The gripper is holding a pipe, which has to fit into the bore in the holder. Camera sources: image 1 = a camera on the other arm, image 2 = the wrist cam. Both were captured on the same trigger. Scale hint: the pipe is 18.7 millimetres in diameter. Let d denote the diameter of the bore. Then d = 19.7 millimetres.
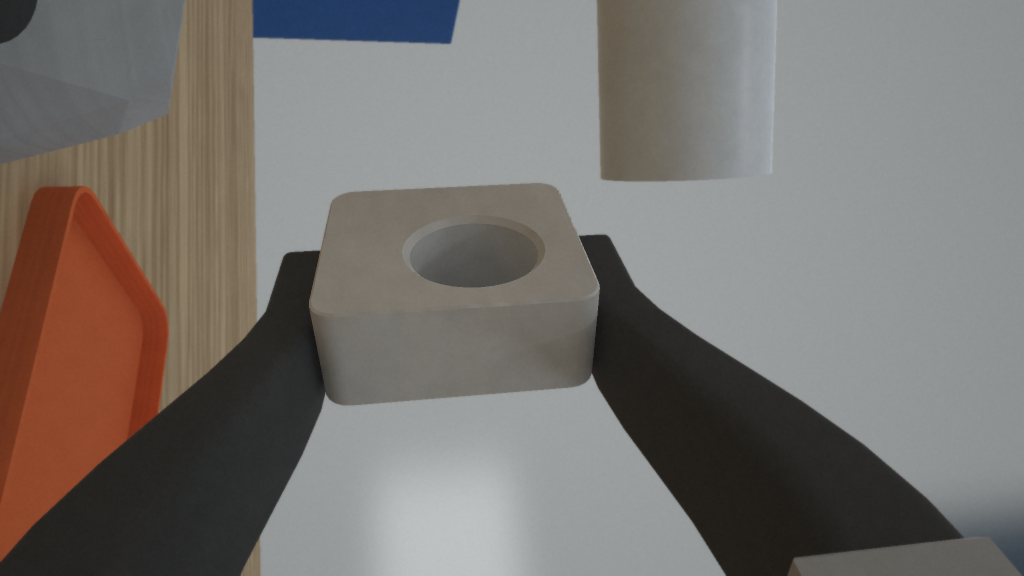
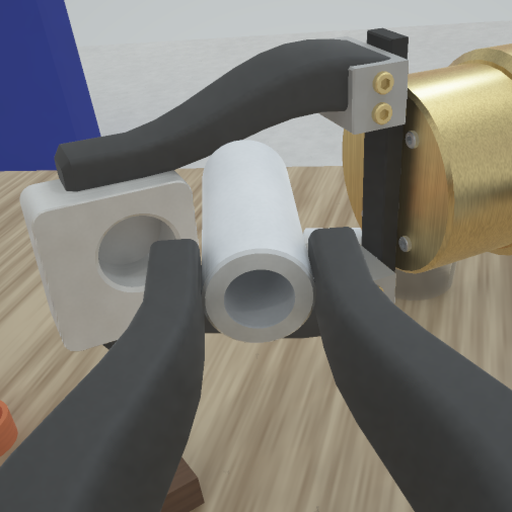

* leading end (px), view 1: (683, 175)
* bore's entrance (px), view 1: (474, 248)
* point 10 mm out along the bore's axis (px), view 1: (472, 188)
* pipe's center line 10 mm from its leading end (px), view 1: (683, 83)
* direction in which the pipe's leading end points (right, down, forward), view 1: [0.05, 0.98, 0.21]
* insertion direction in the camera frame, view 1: [-0.01, 0.84, 0.55]
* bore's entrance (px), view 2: (140, 254)
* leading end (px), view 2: (245, 180)
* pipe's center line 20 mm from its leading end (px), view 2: (250, 223)
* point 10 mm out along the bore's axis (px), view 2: (152, 272)
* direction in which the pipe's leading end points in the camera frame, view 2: [-0.14, -0.55, 0.83]
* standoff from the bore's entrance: 20.3 mm
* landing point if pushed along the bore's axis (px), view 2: (210, 150)
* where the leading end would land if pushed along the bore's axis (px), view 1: (660, 319)

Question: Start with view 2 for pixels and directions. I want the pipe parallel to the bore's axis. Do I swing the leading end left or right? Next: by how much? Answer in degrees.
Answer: 21 degrees left

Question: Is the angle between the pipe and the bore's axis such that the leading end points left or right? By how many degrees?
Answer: 21 degrees right

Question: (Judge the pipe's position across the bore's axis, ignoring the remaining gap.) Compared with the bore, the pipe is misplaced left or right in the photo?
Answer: Right

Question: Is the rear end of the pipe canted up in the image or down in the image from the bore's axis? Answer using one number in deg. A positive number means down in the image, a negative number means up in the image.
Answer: +1

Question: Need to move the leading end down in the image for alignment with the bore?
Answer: yes

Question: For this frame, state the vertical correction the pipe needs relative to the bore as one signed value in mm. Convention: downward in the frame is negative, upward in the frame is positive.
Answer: -22.9 mm

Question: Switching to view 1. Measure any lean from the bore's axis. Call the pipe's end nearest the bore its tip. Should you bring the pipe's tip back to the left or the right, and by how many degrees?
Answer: The left, 5°

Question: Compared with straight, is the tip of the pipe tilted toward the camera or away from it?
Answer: The tip is tilted 21° toward the camera.

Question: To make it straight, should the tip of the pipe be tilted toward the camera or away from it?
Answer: The tip should be tilted 21° away from the camera.

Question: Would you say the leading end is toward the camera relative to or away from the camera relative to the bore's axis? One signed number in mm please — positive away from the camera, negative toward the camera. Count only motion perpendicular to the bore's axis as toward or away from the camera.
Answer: -15.8
